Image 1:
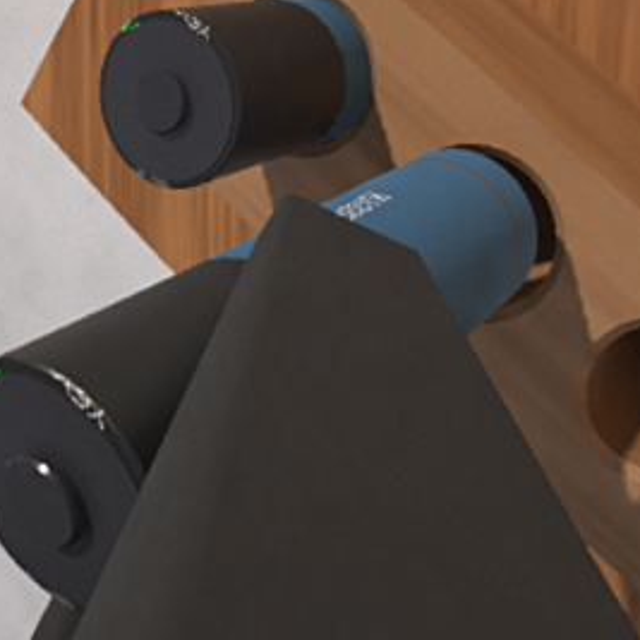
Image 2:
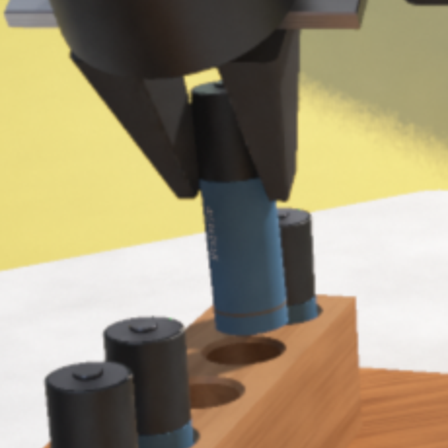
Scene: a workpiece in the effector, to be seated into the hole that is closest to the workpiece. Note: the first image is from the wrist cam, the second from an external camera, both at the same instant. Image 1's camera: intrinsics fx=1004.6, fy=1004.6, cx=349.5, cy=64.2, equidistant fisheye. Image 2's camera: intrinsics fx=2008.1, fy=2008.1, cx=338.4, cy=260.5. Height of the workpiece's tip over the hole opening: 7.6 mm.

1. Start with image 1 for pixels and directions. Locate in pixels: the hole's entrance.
(475, 235)
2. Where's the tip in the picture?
(458, 230)
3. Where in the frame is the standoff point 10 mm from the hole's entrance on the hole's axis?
(446, 256)
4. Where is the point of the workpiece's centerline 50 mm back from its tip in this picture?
(218, 391)
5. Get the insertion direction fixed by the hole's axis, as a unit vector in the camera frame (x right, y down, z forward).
[0.46, -0.10, 0.88]
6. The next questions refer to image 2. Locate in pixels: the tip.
(251, 324)
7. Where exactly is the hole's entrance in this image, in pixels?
(243, 350)
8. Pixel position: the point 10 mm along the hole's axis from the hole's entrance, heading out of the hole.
(241, 317)
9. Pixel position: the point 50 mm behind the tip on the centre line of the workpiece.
(234, 155)
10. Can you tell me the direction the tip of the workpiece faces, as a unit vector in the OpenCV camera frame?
[0.09, 0.96, 0.28]
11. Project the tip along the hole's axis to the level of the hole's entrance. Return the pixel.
(253, 349)
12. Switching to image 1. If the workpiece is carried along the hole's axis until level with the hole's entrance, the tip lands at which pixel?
(479, 215)
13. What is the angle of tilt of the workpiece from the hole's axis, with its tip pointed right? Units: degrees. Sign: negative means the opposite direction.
2
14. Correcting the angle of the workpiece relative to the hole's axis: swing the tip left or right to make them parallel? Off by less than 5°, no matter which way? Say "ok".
ok
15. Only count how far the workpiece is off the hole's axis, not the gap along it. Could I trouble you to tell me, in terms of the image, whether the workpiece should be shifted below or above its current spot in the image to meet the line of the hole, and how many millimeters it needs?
Below, 3 mm
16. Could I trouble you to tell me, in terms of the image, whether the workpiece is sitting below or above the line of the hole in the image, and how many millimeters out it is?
Above, 3 mm
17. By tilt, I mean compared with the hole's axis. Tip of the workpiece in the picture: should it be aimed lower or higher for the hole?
lower
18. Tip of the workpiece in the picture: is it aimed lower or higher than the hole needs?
higher
